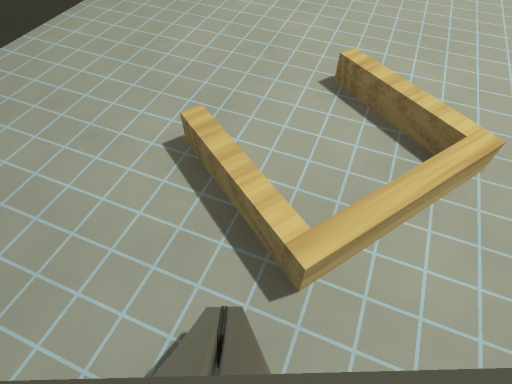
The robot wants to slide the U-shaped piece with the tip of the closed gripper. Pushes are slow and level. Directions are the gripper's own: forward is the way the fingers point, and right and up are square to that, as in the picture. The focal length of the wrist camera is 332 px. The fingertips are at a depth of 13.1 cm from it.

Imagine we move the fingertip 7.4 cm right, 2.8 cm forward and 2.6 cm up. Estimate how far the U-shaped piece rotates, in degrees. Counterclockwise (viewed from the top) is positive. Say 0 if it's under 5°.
18
